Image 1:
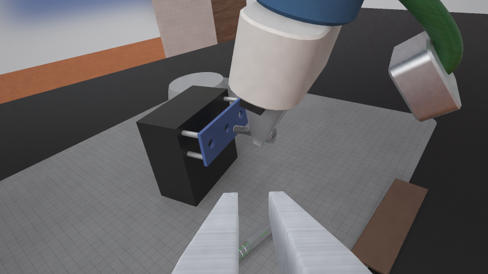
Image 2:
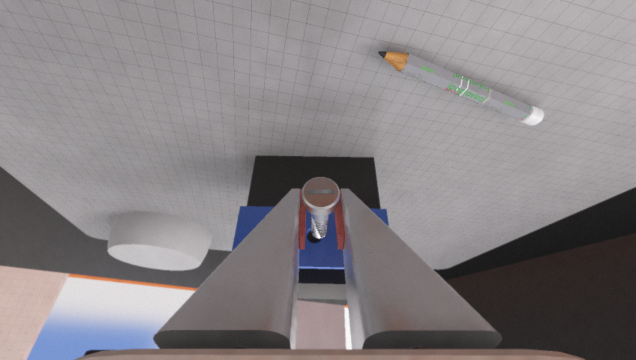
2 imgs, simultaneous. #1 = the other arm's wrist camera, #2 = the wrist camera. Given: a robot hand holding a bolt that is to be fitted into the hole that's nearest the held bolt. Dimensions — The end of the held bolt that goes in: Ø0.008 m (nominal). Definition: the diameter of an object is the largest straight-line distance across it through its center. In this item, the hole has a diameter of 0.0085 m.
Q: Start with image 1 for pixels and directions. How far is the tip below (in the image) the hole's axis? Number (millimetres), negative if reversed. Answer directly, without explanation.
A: -0.4
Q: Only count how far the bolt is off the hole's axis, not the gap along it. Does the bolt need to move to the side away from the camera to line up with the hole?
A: Yes
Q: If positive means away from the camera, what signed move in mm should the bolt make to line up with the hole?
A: +3.2 mm
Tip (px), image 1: [235, 128]
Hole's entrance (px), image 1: [227, 128]
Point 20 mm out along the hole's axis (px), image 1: [245, 131]
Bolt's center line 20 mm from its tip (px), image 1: [253, 132]
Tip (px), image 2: [319, 231]
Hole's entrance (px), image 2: [314, 235]
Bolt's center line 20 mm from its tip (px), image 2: [319, 214]
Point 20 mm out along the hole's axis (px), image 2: [314, 219]
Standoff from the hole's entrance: 10.3 mm
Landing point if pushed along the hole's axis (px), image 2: [318, 238]
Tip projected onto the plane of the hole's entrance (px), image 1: [225, 127]
